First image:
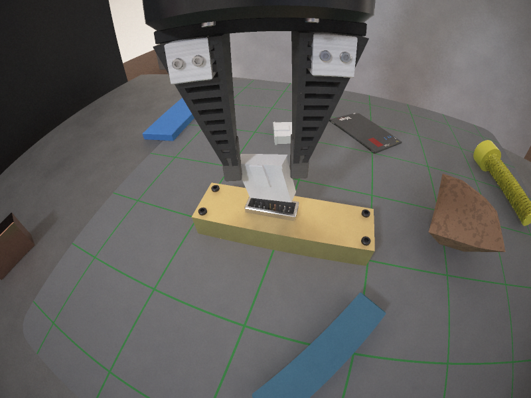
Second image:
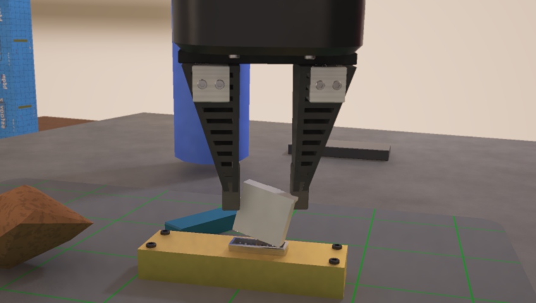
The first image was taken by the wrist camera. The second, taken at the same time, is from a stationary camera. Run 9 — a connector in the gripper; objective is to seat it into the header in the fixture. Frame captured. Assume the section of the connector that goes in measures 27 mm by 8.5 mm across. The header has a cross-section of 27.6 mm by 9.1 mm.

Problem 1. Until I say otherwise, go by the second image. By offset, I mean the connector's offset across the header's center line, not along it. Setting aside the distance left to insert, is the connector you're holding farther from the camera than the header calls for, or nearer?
Nearer
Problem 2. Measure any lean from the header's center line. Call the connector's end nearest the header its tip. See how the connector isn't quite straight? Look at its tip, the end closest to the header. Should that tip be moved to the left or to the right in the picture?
Right
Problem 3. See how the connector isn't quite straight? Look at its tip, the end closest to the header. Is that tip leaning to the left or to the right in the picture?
Left
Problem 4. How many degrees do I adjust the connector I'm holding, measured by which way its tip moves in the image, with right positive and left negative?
14°
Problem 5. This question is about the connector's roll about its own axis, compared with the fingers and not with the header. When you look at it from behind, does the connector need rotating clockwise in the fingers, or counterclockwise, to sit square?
counterclockwise
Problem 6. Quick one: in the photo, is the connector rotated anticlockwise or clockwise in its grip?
It's rotated clockwise in its grip.
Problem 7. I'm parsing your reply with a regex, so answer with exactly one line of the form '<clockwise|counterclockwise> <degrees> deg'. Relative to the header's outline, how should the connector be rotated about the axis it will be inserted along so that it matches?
counterclockwise 9 deg
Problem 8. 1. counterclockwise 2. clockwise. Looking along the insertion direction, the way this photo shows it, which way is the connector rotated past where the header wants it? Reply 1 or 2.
2
